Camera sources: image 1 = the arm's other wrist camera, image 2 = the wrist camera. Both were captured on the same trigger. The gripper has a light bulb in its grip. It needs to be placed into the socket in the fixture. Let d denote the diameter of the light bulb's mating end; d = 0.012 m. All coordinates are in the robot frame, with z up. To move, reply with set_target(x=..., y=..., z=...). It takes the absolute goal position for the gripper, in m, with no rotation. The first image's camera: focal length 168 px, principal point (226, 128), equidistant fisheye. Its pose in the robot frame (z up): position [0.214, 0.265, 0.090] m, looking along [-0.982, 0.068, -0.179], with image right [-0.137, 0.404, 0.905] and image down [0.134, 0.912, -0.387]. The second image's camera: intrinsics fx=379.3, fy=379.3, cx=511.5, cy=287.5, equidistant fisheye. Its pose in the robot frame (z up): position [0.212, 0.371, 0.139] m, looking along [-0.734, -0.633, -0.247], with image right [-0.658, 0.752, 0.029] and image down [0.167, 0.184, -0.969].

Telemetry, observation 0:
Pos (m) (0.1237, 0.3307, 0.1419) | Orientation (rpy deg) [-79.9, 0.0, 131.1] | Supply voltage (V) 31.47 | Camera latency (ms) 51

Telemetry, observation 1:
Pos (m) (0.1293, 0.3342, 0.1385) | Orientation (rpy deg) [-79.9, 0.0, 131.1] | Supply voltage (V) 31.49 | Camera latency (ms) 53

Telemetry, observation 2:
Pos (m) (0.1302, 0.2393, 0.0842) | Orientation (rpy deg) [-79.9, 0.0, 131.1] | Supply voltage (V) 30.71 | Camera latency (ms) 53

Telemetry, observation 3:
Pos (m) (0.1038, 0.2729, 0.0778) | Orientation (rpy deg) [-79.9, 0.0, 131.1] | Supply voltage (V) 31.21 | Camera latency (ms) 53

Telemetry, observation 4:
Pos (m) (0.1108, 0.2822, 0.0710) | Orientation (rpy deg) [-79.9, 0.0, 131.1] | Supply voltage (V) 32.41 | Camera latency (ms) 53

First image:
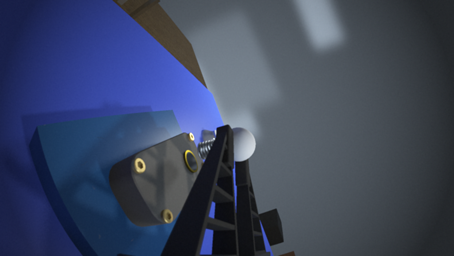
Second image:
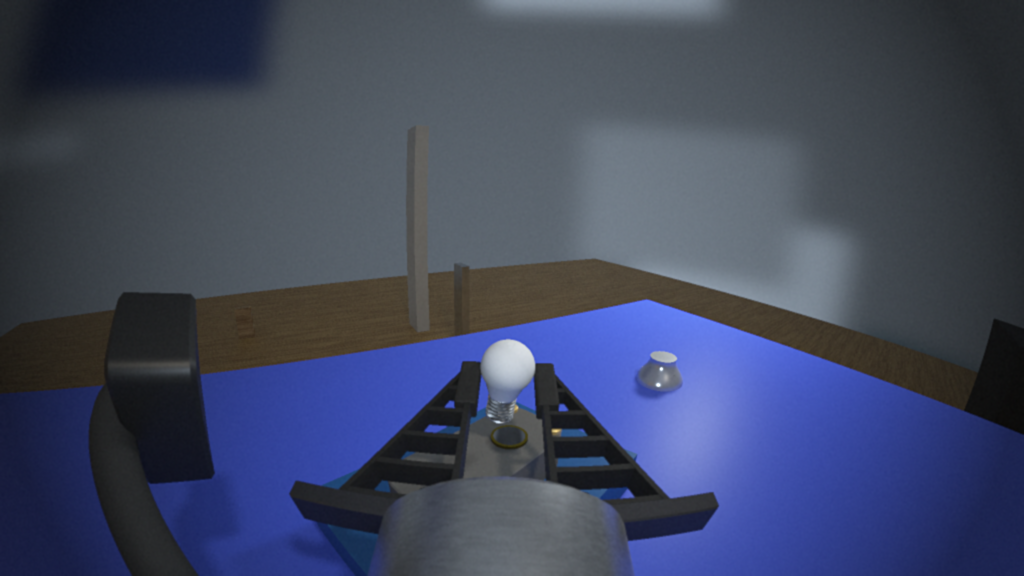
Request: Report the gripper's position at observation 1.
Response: (0.1293, 0.3342, 0.1385)

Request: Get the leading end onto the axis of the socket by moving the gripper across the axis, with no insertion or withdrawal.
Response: set_target(x=0.1087, y=0.2865, z=0.0710)

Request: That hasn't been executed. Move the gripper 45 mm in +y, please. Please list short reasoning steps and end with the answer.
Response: Now at (0.1108, 0.2822, 0.0710)
Move by (0.0000, 0.0450, 0.0000)
x: 0.1108 + 0.0000 = 0.1108
y: 0.2822 + 0.0450 = 0.3272
z: 0.0710 + 0.0000 = 0.0710
So: set_target(x=0.1108, y=0.3272, z=0.0710)
